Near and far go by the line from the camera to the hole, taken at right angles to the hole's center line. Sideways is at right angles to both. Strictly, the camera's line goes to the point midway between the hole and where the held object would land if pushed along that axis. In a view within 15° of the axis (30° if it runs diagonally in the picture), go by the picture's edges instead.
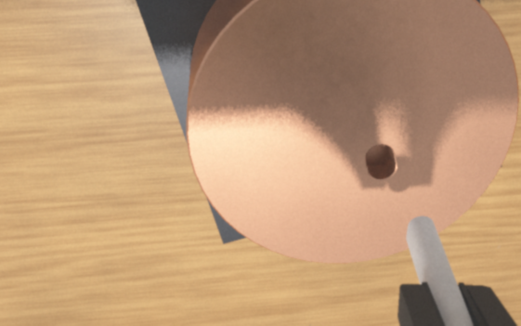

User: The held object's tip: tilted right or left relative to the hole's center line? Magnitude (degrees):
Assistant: Right, 6°
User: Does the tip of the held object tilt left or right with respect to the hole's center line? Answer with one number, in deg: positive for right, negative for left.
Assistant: 6
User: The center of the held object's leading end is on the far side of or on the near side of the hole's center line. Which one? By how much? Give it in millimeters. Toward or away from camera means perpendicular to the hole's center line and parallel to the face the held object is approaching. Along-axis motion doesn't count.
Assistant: Far side, 7.6 mm
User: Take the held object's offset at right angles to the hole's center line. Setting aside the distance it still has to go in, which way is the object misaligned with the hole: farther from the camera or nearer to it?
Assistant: Farther
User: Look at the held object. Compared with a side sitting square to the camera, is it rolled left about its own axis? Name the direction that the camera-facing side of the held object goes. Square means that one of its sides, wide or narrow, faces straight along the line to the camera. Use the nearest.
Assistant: No
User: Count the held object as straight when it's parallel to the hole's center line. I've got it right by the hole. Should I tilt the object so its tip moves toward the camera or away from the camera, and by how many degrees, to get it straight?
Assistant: Tip away from the camera, 2°
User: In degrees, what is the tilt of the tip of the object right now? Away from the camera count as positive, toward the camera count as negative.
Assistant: -2°
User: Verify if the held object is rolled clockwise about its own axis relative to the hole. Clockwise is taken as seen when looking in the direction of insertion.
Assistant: Yes
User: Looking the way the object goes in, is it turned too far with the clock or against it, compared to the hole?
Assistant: With it
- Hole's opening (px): (381, 162)
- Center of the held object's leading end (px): (419, 230)
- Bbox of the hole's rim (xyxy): [366, 145, 396, 179]
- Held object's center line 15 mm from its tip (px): (439, 286)
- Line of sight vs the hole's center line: 35°
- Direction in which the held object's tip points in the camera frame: [-0.01, -0.42, 0.91]
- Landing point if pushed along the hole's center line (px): (396, 185)
